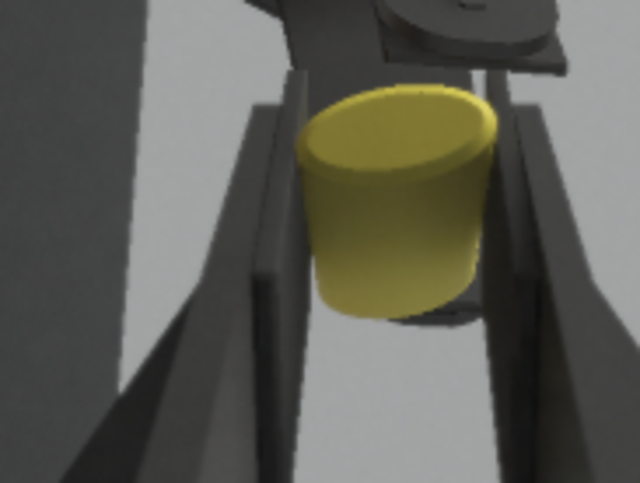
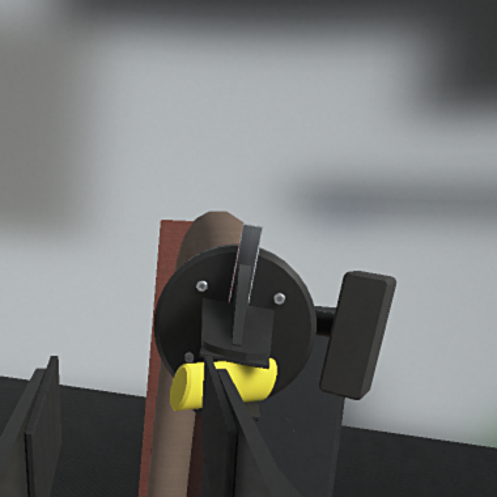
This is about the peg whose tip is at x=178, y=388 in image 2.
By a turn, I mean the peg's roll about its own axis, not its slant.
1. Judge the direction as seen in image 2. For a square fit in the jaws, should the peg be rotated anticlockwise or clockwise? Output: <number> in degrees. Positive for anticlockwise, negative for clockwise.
+10

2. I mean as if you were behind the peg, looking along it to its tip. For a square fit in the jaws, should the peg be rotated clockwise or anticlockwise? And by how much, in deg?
clockwise, 10°

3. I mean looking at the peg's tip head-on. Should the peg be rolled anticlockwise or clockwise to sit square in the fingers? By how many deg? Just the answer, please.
anticlockwise, 10°

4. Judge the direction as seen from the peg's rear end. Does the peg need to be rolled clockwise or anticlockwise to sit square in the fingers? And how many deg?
clockwise, 10°
